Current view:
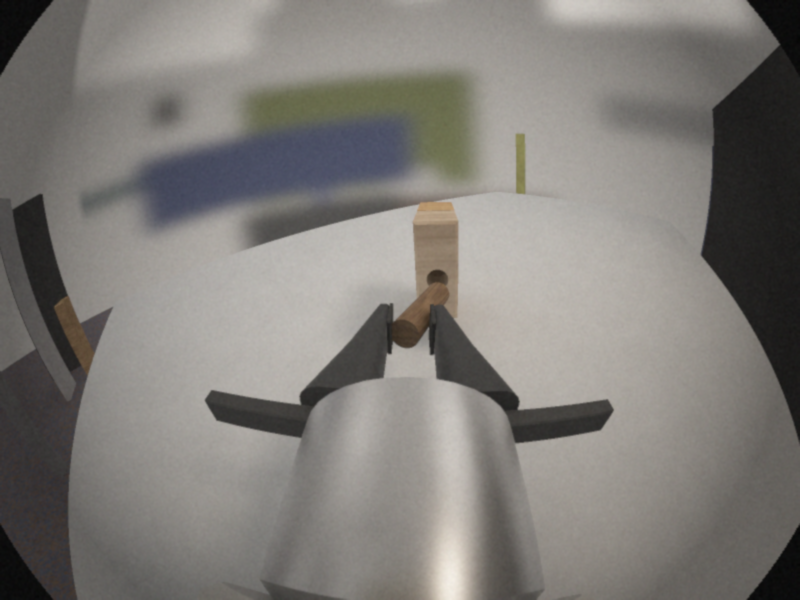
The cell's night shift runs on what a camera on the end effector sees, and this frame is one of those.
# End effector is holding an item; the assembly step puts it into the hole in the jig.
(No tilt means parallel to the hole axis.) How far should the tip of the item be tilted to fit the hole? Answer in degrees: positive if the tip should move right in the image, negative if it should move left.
-15°
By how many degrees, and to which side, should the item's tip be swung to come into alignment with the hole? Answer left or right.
15 degrees, left
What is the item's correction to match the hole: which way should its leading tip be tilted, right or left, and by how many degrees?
Left, 15 degrees
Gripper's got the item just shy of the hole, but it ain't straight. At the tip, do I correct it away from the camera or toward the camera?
Toward
